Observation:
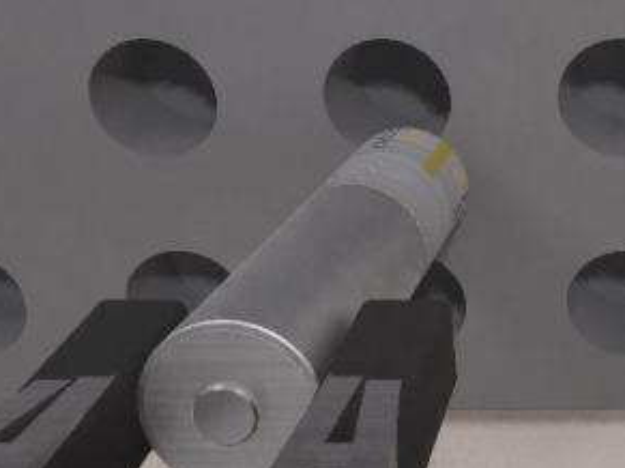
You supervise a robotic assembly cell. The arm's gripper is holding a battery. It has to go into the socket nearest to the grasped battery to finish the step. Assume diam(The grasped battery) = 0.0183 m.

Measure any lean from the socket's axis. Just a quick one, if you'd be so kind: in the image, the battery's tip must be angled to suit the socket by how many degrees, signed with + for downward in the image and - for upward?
-7°
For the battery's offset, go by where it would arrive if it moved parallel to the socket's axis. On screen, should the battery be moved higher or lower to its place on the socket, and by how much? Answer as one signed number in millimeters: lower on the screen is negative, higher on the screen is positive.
+11.2 mm
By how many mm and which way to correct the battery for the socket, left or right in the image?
4.2 mm left
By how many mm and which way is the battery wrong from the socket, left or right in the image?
4.2 mm right
